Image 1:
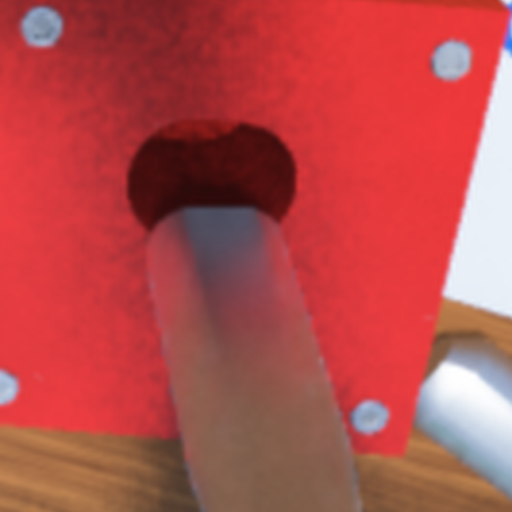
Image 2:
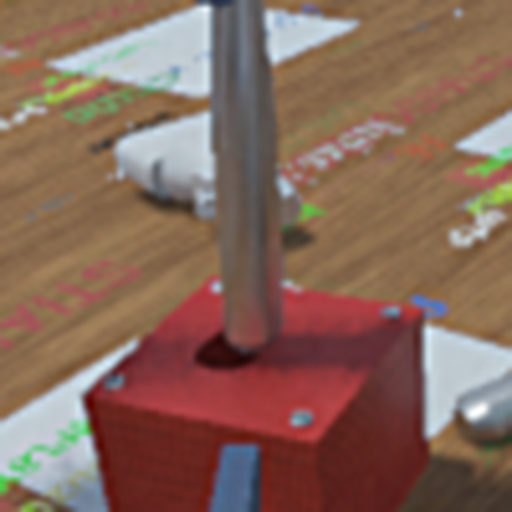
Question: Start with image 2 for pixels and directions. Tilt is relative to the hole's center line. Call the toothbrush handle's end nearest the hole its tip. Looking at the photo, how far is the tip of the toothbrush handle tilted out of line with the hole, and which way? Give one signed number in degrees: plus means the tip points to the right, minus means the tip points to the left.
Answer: -4°

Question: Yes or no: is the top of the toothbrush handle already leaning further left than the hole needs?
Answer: no

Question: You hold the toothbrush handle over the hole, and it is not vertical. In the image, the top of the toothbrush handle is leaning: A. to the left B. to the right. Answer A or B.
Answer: B

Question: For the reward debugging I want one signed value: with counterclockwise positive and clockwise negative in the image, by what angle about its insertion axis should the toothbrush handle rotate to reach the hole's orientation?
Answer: -4°

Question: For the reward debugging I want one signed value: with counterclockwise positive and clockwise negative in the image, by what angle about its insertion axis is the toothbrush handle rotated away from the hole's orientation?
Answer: 4°

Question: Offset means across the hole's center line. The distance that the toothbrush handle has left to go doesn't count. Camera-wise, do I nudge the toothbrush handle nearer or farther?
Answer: farther

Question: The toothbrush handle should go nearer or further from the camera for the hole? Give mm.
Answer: Further, 2.5 mm.

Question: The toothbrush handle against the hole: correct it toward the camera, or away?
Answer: away

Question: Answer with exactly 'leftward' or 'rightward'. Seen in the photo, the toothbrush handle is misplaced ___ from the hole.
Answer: rightward

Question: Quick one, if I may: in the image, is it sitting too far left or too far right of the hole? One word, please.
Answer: right

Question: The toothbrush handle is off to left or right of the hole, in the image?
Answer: Right
